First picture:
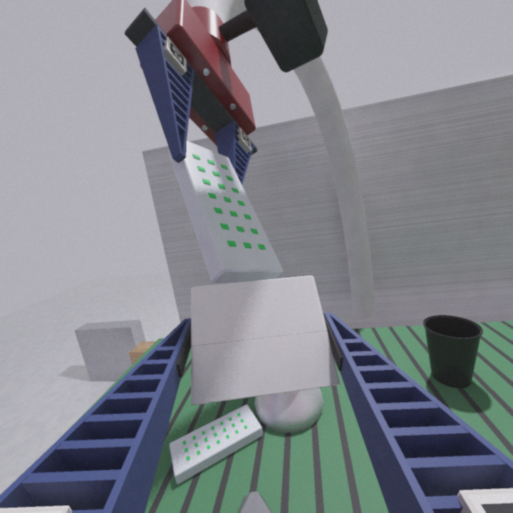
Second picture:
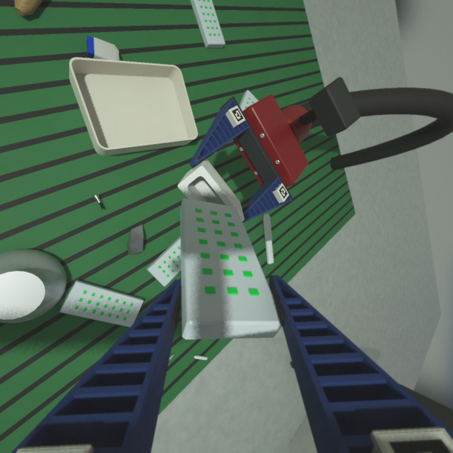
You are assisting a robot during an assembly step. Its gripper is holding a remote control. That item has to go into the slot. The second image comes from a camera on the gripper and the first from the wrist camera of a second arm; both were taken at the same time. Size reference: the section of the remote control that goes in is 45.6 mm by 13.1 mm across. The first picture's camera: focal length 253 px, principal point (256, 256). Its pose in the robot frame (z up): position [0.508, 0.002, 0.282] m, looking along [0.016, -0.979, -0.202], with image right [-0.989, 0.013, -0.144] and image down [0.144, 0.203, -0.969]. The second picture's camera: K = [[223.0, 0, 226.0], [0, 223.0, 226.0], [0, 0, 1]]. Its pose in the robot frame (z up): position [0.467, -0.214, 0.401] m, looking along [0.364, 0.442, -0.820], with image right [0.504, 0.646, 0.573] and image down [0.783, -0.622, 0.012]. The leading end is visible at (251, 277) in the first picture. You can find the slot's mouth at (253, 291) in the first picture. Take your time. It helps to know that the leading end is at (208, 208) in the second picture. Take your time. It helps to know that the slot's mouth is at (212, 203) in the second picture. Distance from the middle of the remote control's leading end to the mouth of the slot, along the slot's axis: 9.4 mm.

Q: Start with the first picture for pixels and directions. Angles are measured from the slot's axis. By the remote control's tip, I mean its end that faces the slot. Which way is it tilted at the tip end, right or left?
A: right
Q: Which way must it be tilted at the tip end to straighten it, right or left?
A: left
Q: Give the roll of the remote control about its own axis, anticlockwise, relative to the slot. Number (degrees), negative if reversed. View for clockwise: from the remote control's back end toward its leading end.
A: +37
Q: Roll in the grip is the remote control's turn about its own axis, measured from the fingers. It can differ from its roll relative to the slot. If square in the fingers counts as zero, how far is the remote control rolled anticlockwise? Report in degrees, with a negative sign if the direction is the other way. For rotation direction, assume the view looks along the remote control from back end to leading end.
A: -19
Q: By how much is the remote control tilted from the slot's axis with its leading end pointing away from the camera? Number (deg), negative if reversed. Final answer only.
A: +1
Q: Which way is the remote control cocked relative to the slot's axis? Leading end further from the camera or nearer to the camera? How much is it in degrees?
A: further, 1°
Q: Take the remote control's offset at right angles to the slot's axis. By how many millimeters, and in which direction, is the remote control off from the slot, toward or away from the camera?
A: 3.0 mm away from the camera
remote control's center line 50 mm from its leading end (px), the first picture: (223, 210)
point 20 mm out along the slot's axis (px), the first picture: (249, 257)
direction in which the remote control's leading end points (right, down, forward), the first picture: [0.37, 0.82, -0.44]
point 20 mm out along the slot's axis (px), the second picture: (211, 211)
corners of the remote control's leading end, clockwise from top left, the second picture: (183, 198), (235, 207), (231, 218), (181, 210)
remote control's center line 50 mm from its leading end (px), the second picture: (217, 249)
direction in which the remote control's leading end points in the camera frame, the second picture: [-0.17, -0.58, 0.80]
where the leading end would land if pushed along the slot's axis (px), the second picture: (209, 205)
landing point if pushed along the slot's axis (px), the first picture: (253, 293)
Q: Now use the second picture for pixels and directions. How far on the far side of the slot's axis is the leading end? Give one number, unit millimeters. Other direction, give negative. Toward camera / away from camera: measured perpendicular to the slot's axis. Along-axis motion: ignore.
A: +2.2
